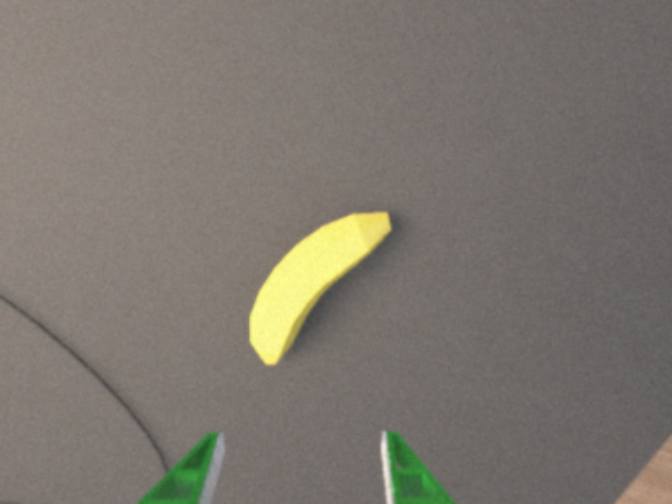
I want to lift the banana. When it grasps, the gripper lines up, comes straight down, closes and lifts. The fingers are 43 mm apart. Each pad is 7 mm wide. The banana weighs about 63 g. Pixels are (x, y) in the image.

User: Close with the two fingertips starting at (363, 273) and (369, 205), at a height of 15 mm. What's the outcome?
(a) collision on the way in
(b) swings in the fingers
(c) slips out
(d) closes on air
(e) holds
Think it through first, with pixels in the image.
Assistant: Way in: clear.
The fingers overlap it by 8 mm from their tips.
They meet a corner or a slope.
That's too steep for friction to hold.
Answer: c
